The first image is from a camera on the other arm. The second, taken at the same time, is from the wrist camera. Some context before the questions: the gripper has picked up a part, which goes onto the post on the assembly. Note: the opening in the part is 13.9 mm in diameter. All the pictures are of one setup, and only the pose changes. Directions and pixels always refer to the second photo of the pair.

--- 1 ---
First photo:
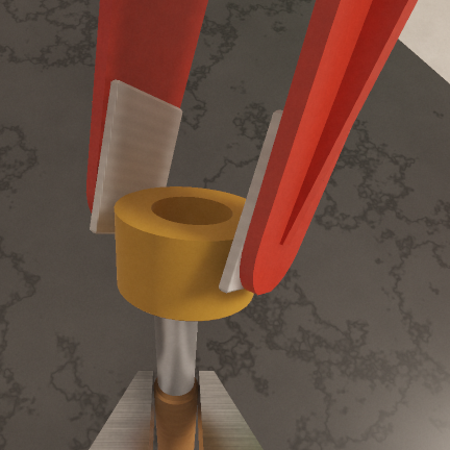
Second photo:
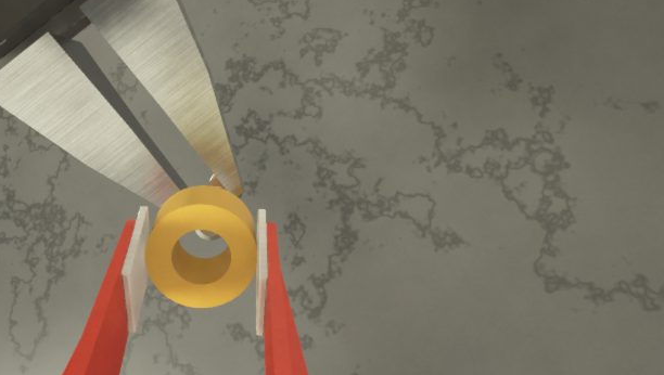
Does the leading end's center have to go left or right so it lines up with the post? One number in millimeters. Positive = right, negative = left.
1

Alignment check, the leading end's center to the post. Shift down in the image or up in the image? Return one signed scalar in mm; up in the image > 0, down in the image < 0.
1

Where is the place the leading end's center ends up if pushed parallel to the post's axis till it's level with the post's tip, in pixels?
(205, 230)

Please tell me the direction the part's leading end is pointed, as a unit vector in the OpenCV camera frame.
[-0.03, -0.25, 0.97]

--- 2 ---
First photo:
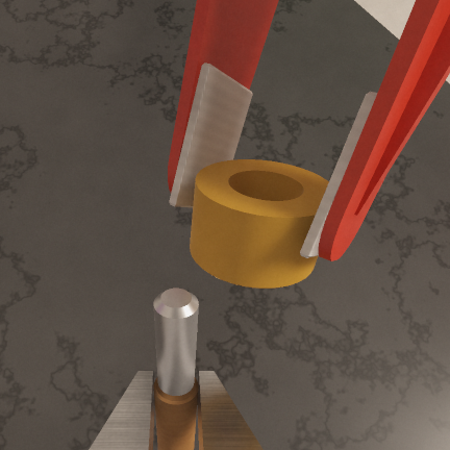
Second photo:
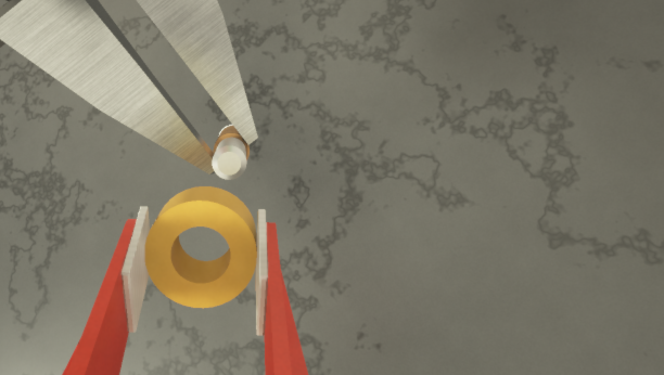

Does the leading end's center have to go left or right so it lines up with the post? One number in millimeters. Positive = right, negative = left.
6

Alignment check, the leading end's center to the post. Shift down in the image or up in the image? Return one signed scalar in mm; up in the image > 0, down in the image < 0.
18

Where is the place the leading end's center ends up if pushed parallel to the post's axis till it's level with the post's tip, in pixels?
(206, 232)

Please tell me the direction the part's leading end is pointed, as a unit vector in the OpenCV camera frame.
[0.01, -0.17, 0.99]

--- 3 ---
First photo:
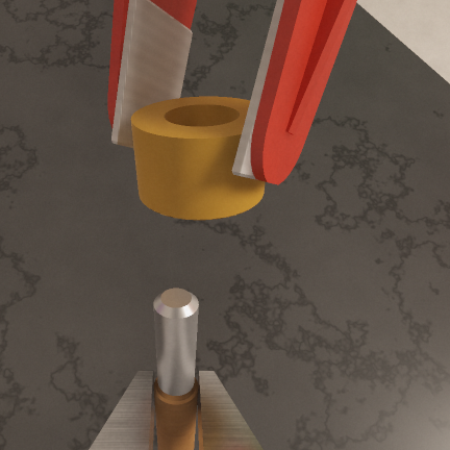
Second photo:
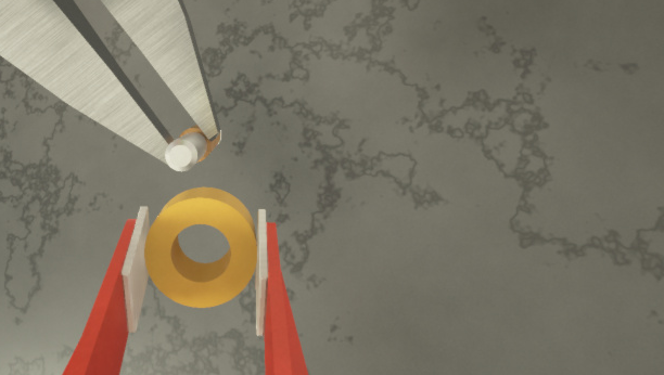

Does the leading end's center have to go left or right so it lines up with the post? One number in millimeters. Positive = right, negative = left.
-8

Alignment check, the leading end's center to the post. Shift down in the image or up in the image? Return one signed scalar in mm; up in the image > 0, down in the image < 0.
19

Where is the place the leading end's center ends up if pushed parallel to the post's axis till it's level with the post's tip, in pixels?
(209, 225)

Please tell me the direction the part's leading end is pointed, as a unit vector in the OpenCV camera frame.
[-0.01, -0.11, 0.99]

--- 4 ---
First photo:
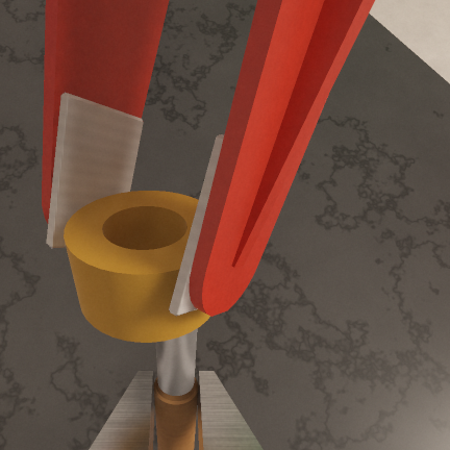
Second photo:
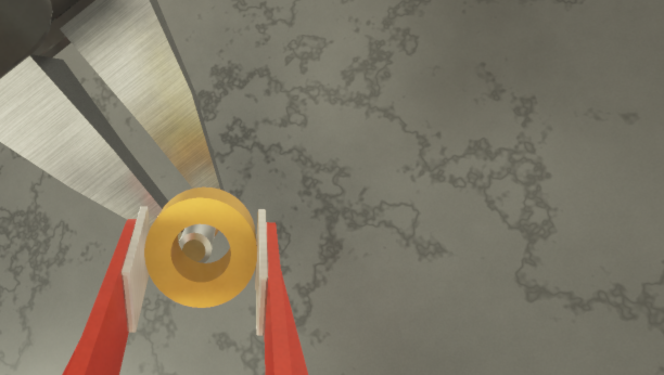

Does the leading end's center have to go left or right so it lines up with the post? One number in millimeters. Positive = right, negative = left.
-2

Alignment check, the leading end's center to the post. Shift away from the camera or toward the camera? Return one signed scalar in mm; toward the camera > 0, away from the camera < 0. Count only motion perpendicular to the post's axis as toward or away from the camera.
-5

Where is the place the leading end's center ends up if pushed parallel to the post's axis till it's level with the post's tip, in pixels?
(205, 234)

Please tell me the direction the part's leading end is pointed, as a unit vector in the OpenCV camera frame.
[-0.01, -0.11, 0.99]
